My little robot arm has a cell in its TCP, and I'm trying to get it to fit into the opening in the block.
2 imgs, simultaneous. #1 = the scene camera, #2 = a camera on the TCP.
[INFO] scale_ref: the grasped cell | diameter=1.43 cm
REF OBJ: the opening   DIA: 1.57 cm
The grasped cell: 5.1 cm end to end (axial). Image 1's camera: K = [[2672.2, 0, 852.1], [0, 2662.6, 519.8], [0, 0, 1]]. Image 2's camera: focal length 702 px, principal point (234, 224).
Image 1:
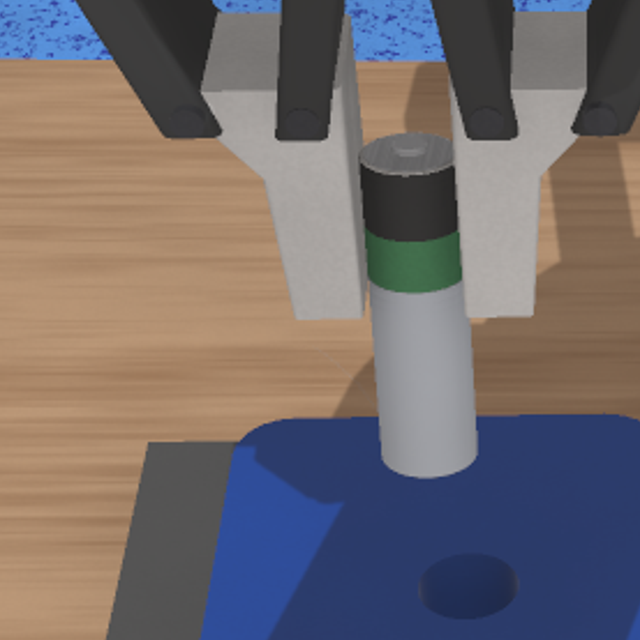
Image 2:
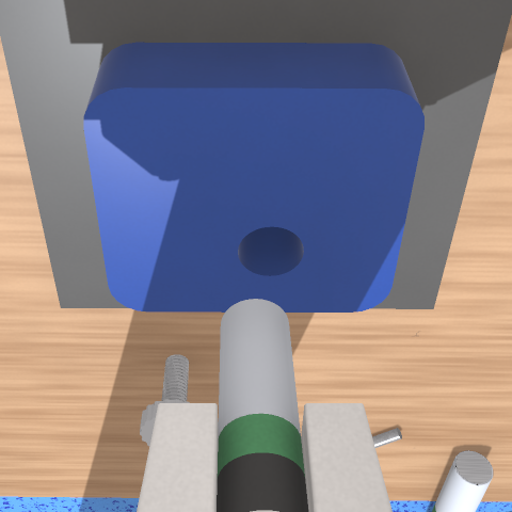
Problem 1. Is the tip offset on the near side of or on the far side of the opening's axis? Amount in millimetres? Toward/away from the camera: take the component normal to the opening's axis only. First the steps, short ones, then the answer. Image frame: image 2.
Image 2: tip at (254, 324), opening at (270, 252)
Image 1: tip at (430, 455), opening at (468, 586)
Let g be the gap along the axis, d the offset away from image 2's camera, and s the offset to the right in image 2
s ≈ -4.3 mm
In image 2 it looks 15.0 mm out along the axis: 0.67 g + 0.74 d + 0.01 s = 15.0
In image 1 it looks 20.2 mm out along the axis: 0.75 g - 0.66 d - 0.02 s = 20.2
Solving: g = 24.9 mm, d = -2.2 mm
Answer: 2.2 mm to the near side
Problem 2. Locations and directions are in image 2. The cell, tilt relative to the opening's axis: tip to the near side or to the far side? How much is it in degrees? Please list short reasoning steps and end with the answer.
If it were straight, the cell would be seen about 48° from end-on
It's seen about 40° from end-on
Its back end leans 48 - 40 = 8° to the near side, so its tip points to the far side
Answer: 8° to the far side
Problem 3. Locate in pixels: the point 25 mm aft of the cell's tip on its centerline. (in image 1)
(420, 308)
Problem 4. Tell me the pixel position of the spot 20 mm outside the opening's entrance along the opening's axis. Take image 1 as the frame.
(460, 487)
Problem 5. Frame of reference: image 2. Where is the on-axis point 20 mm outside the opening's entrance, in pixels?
(274, 313)
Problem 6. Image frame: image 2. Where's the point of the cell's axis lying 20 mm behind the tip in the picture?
(257, 394)
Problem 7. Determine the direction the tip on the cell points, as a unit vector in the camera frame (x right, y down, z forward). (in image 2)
[0.00, -0.53, 0.85]
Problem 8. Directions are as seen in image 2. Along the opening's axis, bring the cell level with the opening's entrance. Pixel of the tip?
(252, 246)
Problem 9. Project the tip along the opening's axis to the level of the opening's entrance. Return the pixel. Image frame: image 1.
(440, 578)
